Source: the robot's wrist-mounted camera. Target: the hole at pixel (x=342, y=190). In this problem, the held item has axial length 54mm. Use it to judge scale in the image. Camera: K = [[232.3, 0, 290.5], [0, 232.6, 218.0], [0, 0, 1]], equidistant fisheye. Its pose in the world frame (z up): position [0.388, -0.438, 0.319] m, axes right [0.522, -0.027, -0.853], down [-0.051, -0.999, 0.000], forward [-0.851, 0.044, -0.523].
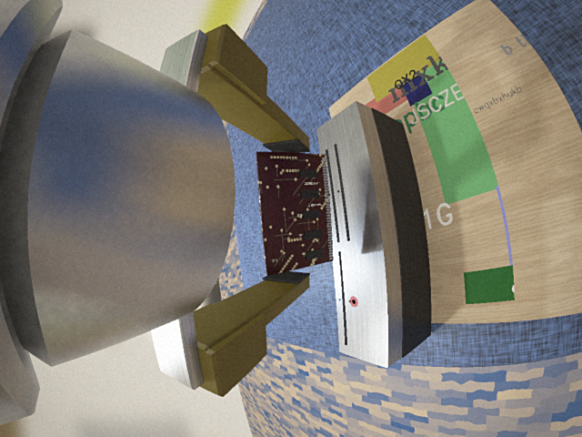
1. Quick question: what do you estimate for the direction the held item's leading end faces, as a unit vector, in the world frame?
[0.06, 0.09, -0.99]
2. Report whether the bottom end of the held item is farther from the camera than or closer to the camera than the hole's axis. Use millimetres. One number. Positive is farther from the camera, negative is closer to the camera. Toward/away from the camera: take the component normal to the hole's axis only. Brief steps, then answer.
Leading end at (329, 207), hole at (342, 190)
Gap along the axis ≈ 16.0 mm
Pushed straight in, it lands at (345, 208)
Its miss has a component of 4.1 px closer to the camera
Scale that way ≈ 0.89 px/mm
Offset = 4.1 / 0.89 = 4.6 mm
=> -4.6
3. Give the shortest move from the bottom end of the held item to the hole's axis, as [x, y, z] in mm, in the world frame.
[-2.3, 14.7, 0.0]
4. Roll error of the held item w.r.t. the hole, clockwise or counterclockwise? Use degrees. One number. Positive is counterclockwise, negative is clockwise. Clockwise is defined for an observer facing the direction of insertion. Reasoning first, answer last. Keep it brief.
Across its leading end, its midline runs from (325, 157) to (333, 258)
Matched to the hole, that would run from (320, 159) to (338, 258)
So it's rolled about 10° clockwise
=> -10
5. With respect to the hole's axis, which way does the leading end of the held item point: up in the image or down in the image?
Up
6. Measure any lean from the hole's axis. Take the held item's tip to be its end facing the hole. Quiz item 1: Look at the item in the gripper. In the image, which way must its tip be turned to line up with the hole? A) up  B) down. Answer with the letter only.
B
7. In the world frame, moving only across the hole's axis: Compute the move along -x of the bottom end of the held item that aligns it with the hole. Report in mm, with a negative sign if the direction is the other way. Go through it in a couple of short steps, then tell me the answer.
Move down in the image ≈ -14.1 mm, along [-0.17, -0.99, 0.00]
Move farther from the camera ≈ 4.7 mm, along [-0.99, 0.17, 0.00]
x: -14.1 × -0.17 + 4.7 × -0.99 = -2.3 mm
=> +2.3
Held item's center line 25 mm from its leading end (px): (300, 210)
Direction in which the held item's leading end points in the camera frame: [0.88, -0.09, 0.47]
